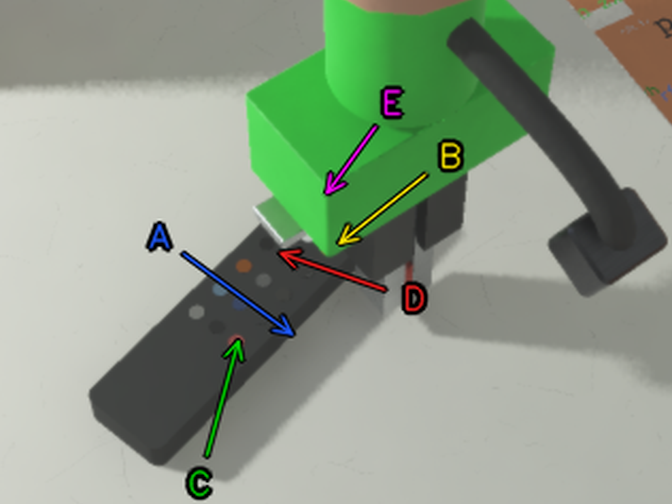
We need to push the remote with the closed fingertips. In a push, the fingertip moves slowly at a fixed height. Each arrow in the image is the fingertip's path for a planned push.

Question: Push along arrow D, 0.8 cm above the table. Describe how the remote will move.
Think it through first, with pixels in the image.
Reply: The push goes from [384, 289] to [281, 253].
In the image, it goes mostly left.
The center of mass is at [246, 307].
The push's line passes above the center of mass.
Pushing left, above the center of mass, turns it counterclockwise.
Answer: It slides, and turns counterclockwise by about 25° (seen from above).
